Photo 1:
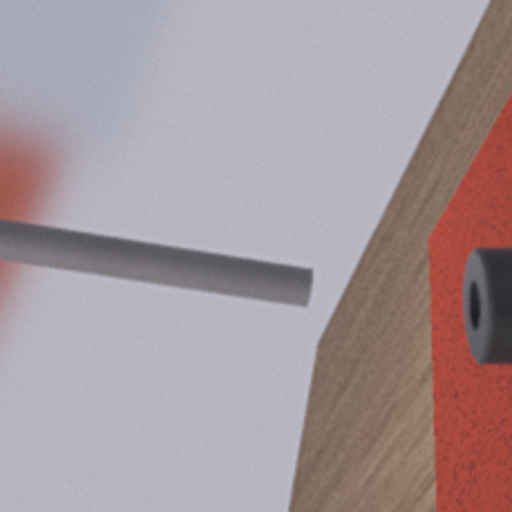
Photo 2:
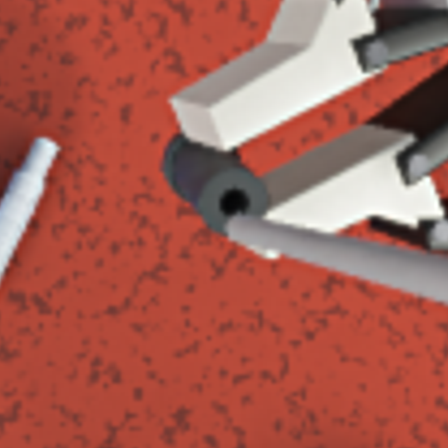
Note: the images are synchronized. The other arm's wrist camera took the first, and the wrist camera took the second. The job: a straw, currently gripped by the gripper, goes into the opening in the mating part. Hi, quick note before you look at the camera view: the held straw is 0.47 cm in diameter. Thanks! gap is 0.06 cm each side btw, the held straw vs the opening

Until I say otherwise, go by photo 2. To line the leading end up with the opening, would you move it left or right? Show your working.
Leading end at (239, 227), opening at (234, 203)
Gap along the axis ≈ 19.1 mm
Pushed straight in, it lands at (218, 201)
Its miss has a component of 16.0 px left
Scale that way ≈ 5.28 px/mm
Offset = 16.0 / 5.28 = 3.0 mm
So: right

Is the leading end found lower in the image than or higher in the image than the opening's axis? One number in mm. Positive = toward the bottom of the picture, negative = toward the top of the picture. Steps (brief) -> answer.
Leading end at (239, 227), opening at (234, 203)
Gap along the axis ≈ 19.1 mm
Pushed straight in, it lands at (218, 201)
Its miss has a component of 2.7 px toward the top of the picture
Scale that way ≈ 5.22 px/mm
Offset = 2.7 / 5.22 = 0.5 mm
So: -0.5

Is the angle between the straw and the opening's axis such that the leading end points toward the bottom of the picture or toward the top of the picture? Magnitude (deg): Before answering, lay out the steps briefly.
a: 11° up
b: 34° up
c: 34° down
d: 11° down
Leading end at (239, 227)
50 mm back along its center line: (329, 250)
If it were straight, that would be at (317, 324)
The difference has a component of 71.0 px toward the top of the picture
At about 7.24 px/mm, that's 71.0 / 7.24 = 9.8 mm
Its tail end leans asin(9.8 / 50) = 11° that way, so its leading end points toward the bottom of the picture
So: d
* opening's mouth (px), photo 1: (474, 305)
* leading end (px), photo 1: (309, 288)
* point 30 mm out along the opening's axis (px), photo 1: (215, 305)
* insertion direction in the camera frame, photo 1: [1.00, 0.00, 0.00]
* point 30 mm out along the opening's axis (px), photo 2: (271, 246)
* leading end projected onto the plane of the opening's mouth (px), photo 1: (469, 288)

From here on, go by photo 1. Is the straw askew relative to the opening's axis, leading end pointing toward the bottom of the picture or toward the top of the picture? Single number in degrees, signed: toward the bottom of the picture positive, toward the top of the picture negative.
9

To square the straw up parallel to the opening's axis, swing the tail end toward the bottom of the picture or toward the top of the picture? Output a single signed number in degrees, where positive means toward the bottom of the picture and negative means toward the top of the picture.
9
